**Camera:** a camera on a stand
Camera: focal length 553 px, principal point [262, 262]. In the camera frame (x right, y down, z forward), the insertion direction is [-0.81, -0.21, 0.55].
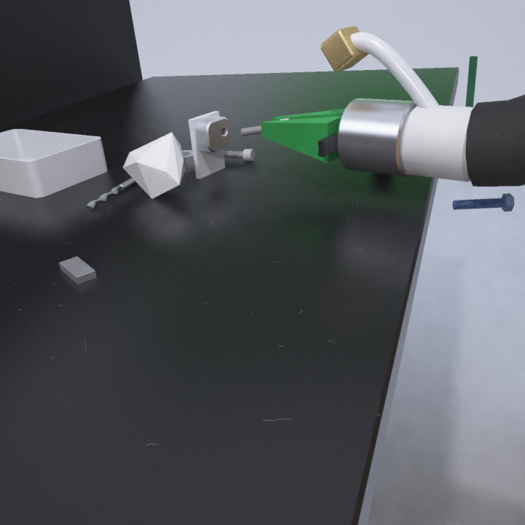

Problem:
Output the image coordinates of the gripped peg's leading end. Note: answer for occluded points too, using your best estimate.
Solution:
[242, 132]
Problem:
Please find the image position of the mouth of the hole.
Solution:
[224, 131]
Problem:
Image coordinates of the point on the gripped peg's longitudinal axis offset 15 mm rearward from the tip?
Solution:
[256, 130]
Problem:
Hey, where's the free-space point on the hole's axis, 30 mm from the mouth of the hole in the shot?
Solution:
[247, 133]
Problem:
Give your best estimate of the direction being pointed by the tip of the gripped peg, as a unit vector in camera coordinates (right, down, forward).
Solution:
[-0.92, 0.05, 0.39]
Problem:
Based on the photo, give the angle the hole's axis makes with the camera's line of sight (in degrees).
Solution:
50°
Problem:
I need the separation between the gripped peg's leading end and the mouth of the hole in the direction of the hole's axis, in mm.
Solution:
23 mm
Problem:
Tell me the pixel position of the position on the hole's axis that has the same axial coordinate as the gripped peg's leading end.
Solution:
[242, 133]
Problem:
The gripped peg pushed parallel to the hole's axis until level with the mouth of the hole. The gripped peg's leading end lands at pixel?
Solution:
[224, 130]
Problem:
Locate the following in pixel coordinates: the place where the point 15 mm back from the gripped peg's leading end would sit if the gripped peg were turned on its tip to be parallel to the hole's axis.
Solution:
[254, 133]
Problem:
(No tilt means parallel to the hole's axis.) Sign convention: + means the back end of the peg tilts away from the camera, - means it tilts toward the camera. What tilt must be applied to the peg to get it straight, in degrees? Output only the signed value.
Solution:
-14
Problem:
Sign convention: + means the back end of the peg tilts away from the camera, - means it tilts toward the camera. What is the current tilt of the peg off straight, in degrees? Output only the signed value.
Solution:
+14
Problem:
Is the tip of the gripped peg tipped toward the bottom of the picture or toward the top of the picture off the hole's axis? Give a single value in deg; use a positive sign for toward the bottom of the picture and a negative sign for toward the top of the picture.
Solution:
13
